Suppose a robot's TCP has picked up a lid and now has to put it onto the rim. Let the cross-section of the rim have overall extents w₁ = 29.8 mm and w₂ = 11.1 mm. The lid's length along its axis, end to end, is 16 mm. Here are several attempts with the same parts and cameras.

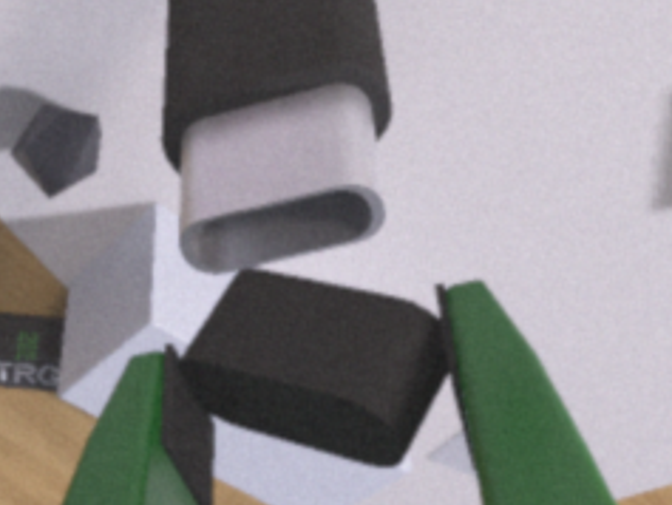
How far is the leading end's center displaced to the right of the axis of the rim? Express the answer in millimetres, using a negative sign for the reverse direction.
7.3

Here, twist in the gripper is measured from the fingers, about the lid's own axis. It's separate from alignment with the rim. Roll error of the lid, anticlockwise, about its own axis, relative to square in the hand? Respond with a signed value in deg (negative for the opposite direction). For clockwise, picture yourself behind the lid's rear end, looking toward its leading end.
0

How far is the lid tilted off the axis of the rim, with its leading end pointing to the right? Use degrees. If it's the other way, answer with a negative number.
30

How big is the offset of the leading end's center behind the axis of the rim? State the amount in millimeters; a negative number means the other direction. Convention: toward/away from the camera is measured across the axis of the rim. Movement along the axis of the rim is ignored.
1.4

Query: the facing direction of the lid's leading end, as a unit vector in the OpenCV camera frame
[0.48, -0.78, 0.41]

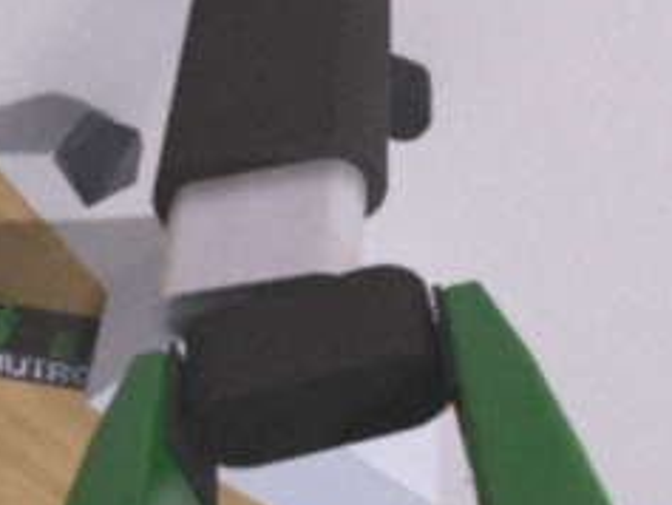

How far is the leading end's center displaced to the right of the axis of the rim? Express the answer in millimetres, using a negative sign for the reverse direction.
7.1

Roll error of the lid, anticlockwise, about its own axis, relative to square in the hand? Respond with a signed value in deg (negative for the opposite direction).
0

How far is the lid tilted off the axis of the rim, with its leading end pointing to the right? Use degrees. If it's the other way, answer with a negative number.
-9

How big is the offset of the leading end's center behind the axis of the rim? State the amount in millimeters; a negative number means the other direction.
-2.6

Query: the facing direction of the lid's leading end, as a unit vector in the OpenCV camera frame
[-0.07, -0.76, 0.64]

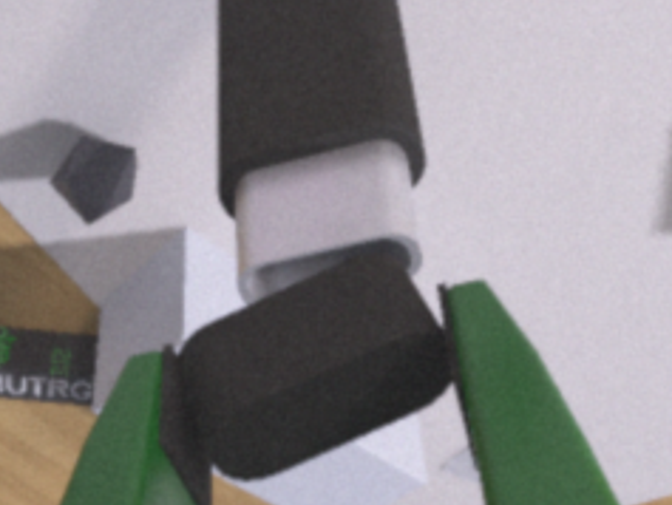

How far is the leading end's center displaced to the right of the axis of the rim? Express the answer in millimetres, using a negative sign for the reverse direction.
-5.7

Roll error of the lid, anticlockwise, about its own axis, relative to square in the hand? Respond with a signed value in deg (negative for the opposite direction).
0

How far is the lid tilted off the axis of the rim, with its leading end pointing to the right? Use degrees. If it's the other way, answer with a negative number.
-16

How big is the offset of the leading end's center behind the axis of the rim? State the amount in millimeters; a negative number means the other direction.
-15.4

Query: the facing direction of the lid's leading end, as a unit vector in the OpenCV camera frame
[-0.28, -0.69, 0.67]

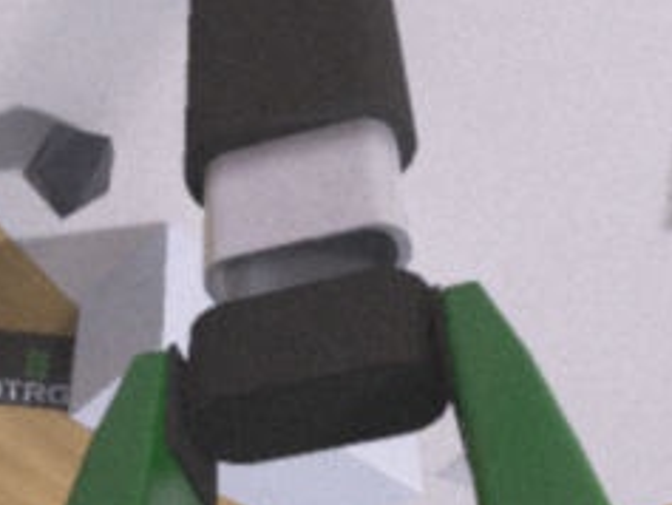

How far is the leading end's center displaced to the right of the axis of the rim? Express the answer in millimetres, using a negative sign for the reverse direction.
0.0

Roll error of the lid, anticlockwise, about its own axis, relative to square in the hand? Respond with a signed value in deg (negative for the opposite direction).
0

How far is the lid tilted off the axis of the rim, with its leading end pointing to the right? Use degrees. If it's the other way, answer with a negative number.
0

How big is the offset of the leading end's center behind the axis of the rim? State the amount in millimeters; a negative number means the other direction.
0.0

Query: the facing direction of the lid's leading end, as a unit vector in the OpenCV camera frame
[-0.01, -0.77, 0.63]

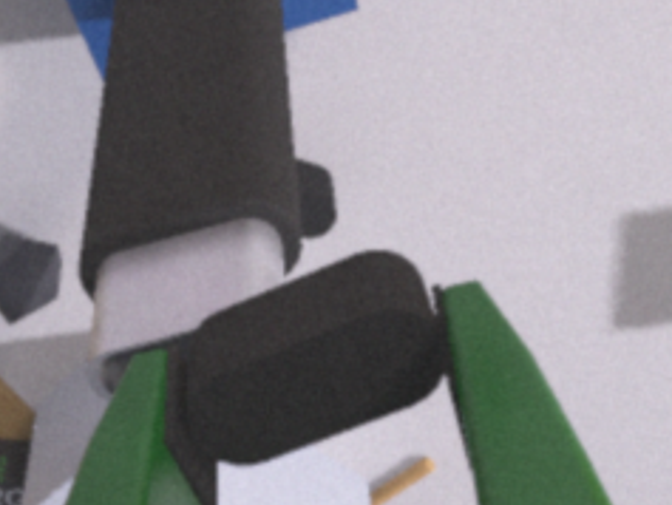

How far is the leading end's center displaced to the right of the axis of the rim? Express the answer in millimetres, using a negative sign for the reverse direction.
16.9

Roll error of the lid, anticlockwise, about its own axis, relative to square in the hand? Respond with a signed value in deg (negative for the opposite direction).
8

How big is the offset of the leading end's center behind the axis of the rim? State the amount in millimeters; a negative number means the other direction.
-9.0

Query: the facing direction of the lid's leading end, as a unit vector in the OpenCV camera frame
[-0.01, -0.56, 0.83]

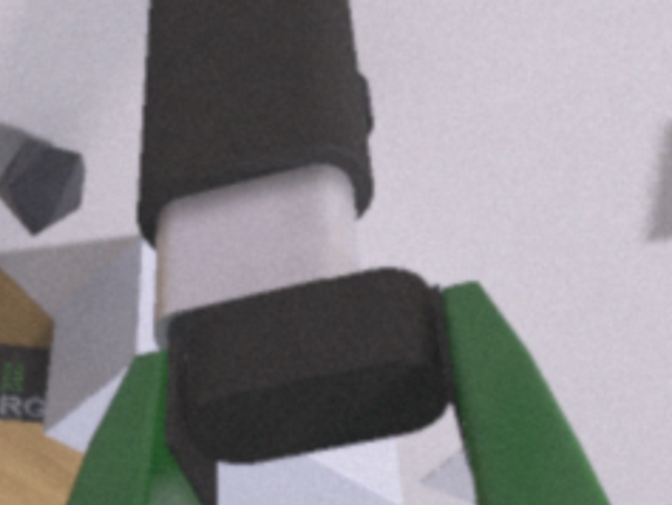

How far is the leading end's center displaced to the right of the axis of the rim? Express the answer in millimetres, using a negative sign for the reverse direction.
7.0

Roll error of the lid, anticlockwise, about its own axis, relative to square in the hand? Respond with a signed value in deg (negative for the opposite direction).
0

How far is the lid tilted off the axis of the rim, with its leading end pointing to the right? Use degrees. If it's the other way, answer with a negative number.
0

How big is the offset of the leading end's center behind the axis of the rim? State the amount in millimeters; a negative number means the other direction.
-1.7

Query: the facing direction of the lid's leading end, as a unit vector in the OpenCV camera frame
[-0.01, -0.77, 0.63]

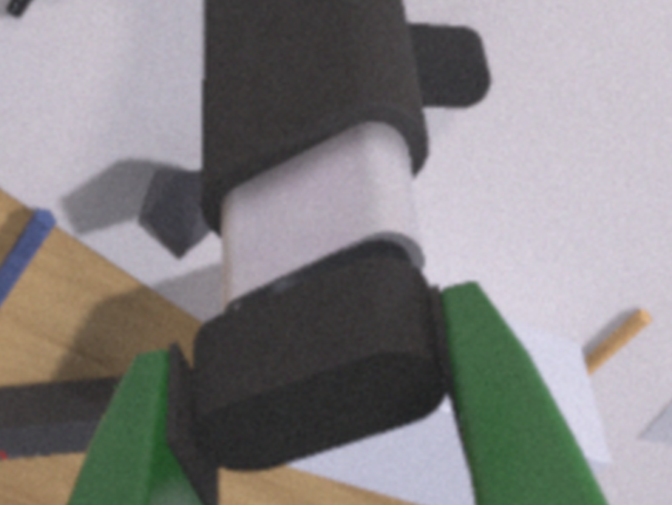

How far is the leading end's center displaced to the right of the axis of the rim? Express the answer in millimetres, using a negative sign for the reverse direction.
-1.8

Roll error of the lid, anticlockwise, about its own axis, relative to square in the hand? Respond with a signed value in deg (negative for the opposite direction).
11

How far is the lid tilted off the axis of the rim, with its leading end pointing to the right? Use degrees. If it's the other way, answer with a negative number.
0

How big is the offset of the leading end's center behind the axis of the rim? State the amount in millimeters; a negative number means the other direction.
1.0

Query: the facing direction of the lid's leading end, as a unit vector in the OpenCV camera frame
[-0.01, -0.77, 0.63]
